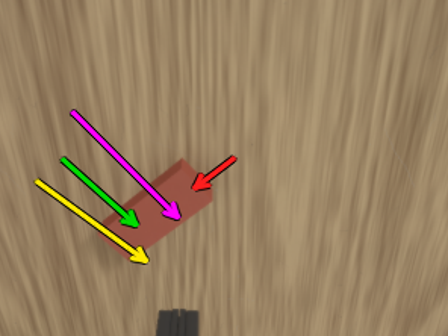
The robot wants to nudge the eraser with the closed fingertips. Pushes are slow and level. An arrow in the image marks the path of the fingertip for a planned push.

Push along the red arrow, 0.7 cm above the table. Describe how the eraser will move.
It slides along with almost no turn.
